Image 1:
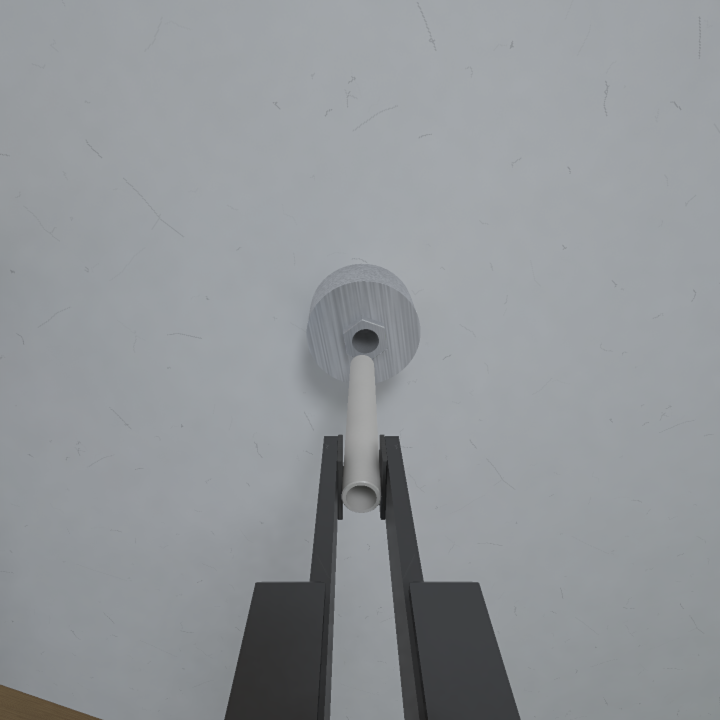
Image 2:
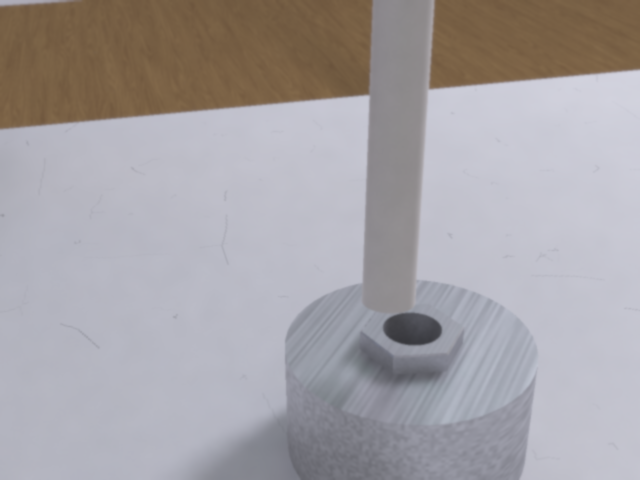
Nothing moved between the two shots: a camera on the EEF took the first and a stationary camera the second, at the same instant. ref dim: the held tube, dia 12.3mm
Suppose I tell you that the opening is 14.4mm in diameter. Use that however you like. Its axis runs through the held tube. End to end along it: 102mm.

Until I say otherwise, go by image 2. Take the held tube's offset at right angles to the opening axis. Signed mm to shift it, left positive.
-5.9 mm

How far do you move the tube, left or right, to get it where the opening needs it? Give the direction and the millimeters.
5.9 mm right

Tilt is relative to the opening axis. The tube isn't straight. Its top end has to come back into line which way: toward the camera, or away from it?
toward

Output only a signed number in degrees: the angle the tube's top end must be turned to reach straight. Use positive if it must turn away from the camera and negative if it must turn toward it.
-6.2

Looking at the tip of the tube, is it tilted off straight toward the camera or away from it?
Toward

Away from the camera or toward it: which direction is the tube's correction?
Away from the camera.

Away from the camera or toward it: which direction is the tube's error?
Toward the camera.
